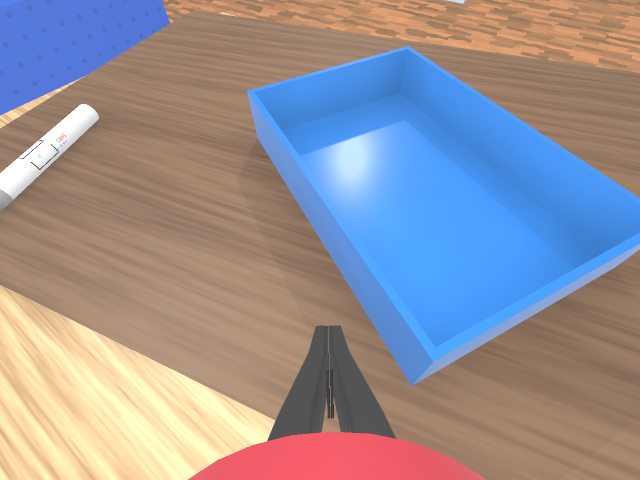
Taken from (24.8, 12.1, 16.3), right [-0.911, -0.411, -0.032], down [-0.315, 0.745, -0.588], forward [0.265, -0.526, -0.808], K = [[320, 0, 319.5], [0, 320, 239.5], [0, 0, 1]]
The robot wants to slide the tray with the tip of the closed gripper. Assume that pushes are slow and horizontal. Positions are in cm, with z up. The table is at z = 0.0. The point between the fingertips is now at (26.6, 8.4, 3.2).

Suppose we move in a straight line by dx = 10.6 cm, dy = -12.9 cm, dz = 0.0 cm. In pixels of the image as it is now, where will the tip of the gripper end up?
(263, 117)

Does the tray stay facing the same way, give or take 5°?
Yes.

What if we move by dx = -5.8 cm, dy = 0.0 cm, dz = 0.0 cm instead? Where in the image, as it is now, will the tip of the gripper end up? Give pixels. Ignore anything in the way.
(478, 411)

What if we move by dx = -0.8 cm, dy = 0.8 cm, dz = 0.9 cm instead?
(340, 367)

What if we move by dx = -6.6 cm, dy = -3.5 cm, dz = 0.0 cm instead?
(512, 333)
